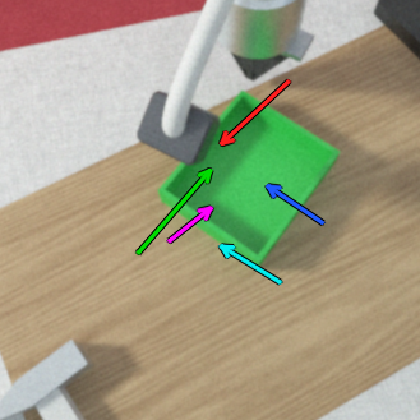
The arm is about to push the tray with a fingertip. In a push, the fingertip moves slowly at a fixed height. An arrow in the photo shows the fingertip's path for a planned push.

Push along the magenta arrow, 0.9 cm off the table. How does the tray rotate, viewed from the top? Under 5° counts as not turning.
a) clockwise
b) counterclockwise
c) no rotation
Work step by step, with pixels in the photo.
The push goes from [169, 240] to [210, 208].
In the photo, it goes mostly right.
The center of mass is at [249, 178].
The push's line passes through the center of mass.
Pushing right, through the center of mass, slides it with almost no turn.
Answer: c
